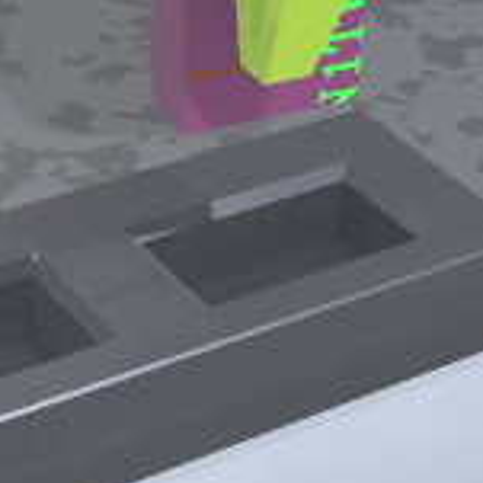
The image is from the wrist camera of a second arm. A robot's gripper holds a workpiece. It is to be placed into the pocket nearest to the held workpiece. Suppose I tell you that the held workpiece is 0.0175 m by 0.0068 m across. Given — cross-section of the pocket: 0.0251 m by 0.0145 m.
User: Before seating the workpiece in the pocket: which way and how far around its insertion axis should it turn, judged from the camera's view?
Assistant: counterclockwise 5.8°
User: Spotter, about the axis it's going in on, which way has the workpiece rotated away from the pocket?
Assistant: Clockwise
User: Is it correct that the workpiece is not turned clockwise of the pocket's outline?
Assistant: No
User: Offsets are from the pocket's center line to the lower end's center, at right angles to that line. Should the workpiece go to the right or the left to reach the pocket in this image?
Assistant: The right
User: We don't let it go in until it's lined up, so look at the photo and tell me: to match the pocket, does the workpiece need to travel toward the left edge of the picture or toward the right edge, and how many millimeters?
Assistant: Toward the right edge, 3 mm
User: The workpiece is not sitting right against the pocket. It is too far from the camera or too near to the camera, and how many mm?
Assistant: Too near to the camera, by 11 mm.
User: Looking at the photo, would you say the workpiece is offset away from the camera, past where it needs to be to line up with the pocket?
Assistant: No
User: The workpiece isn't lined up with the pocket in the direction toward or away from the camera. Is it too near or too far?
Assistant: Too near
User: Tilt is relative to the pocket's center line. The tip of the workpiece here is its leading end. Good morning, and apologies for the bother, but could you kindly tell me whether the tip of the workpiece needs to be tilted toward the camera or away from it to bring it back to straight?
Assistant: Toward
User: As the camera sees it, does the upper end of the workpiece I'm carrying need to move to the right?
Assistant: No
